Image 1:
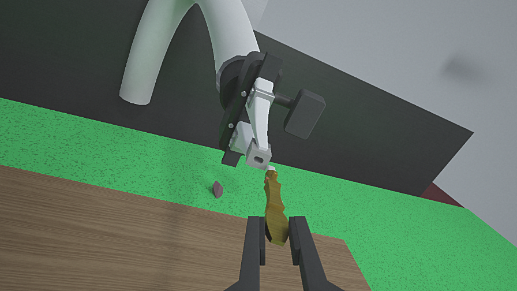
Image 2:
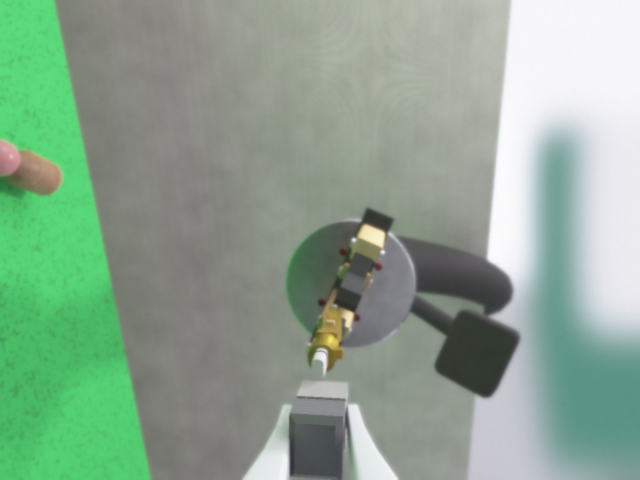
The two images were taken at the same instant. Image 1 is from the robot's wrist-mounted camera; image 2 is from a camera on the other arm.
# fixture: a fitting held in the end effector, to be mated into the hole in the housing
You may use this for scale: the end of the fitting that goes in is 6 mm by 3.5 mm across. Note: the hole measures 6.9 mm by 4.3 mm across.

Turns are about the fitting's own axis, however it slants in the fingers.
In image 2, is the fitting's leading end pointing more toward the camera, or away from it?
toward

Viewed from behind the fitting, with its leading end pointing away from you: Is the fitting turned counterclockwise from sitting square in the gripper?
no

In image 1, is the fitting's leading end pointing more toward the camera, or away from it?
away
